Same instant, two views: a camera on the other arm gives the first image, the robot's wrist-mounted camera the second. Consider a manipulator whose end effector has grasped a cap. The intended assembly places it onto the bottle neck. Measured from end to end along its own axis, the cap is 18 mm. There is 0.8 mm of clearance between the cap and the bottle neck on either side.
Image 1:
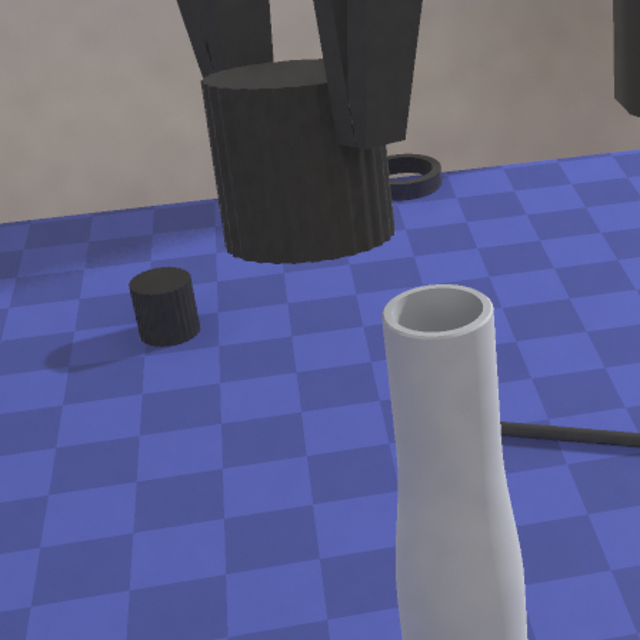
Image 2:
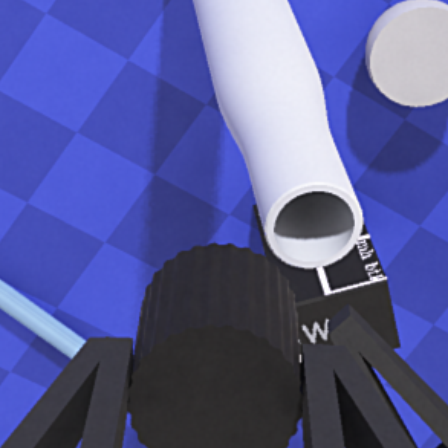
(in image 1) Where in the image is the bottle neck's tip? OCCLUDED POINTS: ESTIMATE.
(437, 309)
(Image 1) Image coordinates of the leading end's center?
(311, 238)
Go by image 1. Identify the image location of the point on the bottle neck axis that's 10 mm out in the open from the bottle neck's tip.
(430, 225)
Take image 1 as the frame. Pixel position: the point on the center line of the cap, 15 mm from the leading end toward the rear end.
(293, 100)
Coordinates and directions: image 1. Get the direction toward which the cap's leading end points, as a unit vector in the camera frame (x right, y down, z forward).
[0.05, 0.93, 0.37]
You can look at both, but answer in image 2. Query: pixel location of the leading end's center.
(218, 313)
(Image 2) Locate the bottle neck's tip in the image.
(314, 226)
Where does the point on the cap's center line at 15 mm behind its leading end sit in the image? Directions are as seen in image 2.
(215, 387)
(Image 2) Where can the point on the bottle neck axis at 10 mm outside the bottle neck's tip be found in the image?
(330, 274)
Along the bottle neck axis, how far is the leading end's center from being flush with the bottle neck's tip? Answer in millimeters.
7 mm
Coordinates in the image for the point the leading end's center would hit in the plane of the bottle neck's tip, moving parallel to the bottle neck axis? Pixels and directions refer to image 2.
(212, 278)
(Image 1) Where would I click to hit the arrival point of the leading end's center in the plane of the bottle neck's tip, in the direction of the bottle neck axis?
(319, 296)
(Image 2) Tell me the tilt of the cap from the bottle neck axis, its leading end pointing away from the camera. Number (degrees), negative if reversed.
8
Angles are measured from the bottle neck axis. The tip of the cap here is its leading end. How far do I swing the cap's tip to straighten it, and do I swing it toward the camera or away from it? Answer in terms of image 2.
8°, toward the camera
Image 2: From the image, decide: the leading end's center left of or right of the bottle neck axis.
left
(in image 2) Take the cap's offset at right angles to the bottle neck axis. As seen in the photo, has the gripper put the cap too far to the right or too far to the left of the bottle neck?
It has put it too far to the left.
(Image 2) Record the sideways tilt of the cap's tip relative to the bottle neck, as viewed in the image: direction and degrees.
Right, 6°
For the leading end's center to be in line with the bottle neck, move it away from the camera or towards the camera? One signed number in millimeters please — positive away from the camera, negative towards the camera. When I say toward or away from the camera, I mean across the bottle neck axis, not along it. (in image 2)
-3
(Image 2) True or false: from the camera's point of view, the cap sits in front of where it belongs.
False
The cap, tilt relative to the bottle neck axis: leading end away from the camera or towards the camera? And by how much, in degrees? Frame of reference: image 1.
towards, 10 degrees
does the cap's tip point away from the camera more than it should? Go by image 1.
no
